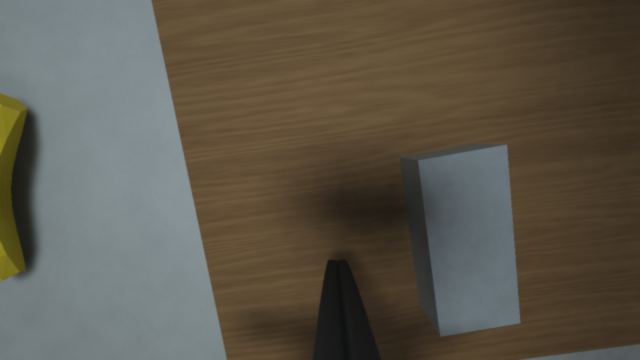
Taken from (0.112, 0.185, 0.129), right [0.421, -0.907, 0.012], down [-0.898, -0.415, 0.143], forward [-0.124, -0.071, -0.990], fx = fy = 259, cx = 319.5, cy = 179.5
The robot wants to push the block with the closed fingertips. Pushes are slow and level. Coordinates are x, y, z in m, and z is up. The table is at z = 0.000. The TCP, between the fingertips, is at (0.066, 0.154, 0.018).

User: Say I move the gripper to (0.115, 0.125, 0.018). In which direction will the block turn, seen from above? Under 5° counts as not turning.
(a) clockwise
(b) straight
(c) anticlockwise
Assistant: a
